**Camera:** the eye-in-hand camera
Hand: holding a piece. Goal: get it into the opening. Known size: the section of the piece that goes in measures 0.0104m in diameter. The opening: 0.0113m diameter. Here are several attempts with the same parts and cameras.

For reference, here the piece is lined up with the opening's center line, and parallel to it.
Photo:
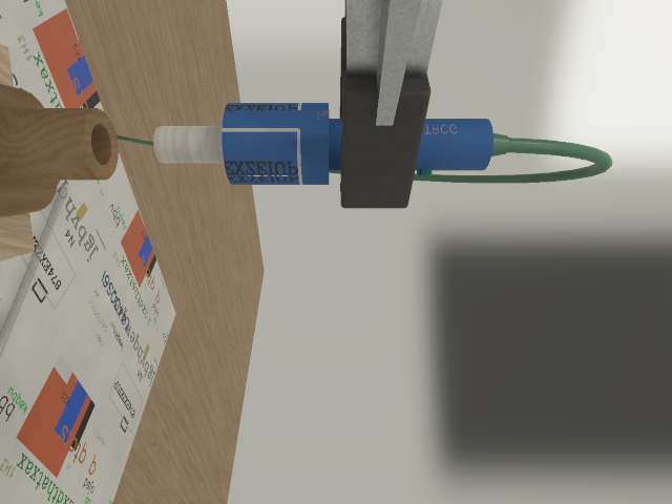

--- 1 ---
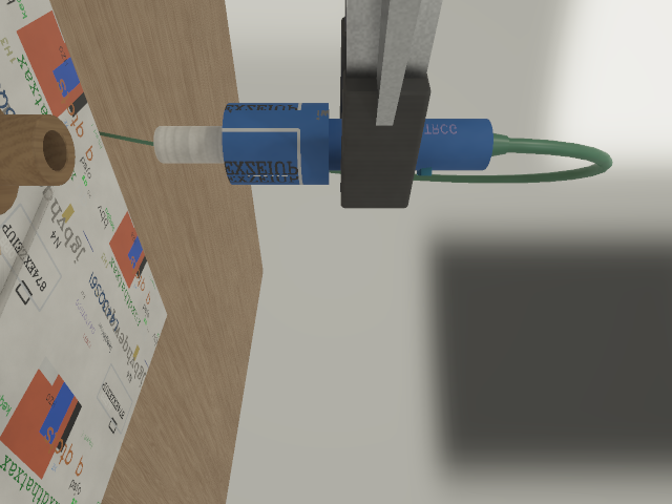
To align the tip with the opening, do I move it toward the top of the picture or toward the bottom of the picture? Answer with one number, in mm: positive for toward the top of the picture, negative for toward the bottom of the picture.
-2
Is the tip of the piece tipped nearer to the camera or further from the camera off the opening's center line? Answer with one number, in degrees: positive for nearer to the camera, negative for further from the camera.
0
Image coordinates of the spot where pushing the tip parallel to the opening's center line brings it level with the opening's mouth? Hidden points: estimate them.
x=55, y=144
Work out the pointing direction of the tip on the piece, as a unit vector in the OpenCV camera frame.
[-1.00, 0.00, 0.00]

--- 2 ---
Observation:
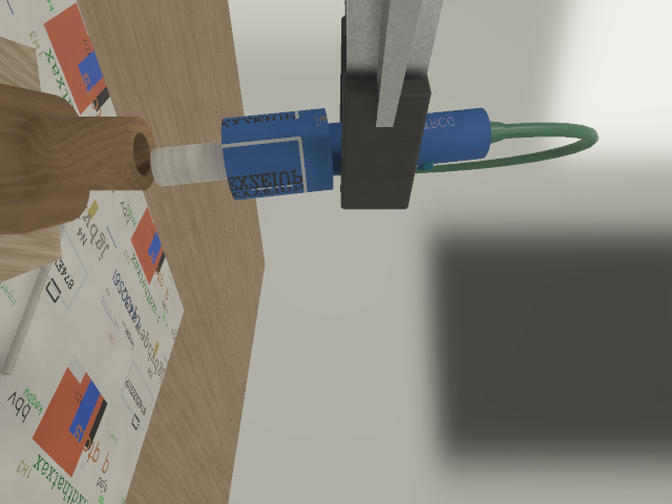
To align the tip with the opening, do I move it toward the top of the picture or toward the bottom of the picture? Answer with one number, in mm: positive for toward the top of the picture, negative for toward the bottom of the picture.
+4
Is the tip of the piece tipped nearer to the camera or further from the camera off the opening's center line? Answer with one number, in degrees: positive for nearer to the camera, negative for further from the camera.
+4
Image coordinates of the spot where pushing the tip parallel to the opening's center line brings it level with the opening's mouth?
x=145, y=167
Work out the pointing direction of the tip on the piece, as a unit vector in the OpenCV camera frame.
[-0.99, 0.12, -0.05]

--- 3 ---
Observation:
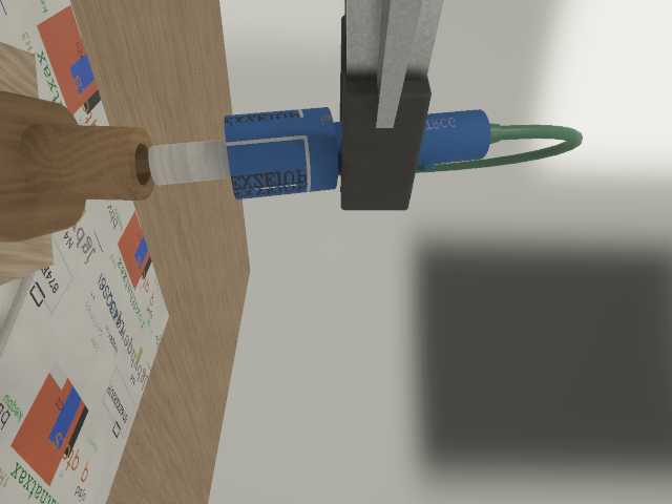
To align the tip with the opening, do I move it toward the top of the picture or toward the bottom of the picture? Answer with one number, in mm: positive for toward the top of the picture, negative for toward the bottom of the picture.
0
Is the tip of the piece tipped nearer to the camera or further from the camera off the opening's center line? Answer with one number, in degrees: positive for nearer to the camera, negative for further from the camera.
+7
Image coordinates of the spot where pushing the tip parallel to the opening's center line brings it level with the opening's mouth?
x=137, y=165
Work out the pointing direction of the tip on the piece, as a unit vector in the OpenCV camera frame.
[-0.98, 0.12, -0.13]

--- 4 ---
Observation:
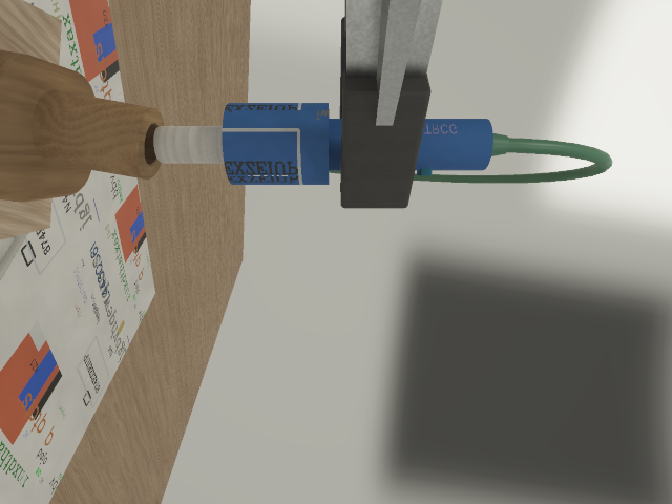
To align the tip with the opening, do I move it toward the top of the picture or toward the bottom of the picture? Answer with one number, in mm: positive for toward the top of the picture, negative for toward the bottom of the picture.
0
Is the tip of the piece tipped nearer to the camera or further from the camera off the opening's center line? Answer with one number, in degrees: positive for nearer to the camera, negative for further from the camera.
-1
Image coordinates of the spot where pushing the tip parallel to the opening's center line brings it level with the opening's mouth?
x=155, y=143
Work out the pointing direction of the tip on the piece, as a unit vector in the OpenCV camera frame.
[-1.00, 0.00, 0.00]
